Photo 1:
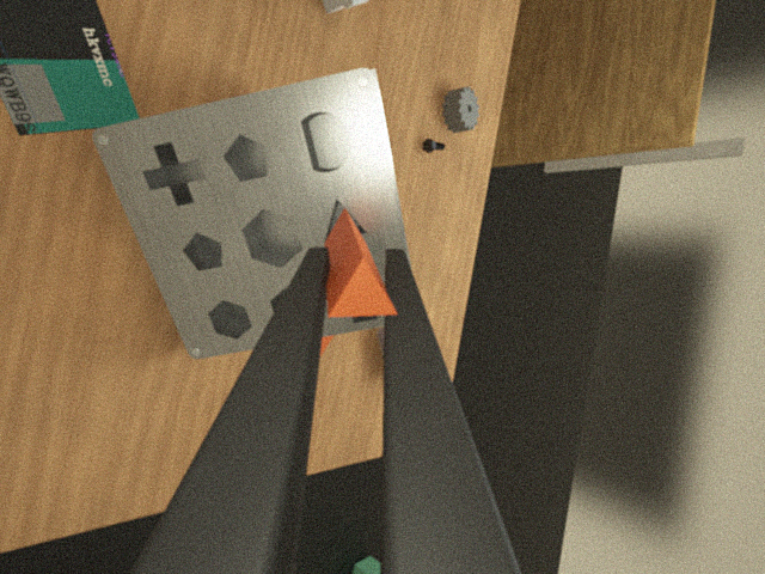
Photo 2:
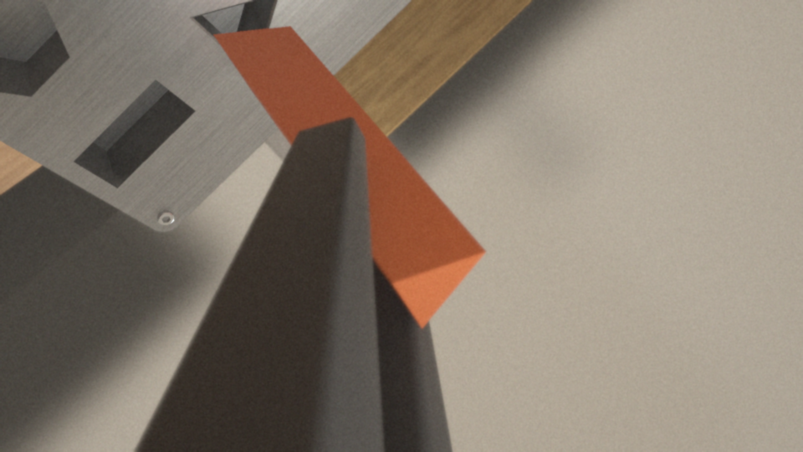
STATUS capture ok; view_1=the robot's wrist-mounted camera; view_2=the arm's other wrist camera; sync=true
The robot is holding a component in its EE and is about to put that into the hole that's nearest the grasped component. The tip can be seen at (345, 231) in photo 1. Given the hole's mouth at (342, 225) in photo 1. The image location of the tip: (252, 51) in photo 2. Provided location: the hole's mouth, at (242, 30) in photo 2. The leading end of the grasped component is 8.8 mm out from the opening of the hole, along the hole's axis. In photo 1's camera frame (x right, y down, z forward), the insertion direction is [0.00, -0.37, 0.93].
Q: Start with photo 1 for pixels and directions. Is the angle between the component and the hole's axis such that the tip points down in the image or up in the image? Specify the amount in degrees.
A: down, 1.2 deg

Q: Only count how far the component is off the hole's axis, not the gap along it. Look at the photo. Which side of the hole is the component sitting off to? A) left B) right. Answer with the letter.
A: B

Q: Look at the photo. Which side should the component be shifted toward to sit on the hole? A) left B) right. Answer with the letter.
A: A

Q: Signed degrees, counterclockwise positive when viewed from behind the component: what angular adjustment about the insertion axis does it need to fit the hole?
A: +12.7

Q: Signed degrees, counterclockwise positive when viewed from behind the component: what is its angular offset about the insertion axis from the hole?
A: -12.7

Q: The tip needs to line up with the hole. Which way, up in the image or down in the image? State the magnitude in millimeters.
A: up, 1 mm

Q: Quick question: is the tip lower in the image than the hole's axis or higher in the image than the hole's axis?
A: lower

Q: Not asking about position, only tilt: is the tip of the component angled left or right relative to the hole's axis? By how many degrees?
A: left, 8.6 deg

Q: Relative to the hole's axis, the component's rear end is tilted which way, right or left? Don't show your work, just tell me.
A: right

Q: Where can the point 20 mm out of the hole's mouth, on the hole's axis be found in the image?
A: (338, 234)

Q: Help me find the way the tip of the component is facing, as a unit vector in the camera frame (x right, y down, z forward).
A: [-0.15, -0.35, 0.92]

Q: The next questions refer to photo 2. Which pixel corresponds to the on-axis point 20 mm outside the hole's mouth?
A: (264, 60)

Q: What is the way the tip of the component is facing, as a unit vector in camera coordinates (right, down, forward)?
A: [-0.51, -0.65, 0.56]

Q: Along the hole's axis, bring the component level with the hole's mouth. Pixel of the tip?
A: (242, 38)

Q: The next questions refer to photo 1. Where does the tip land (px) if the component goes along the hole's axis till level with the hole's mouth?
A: (346, 227)
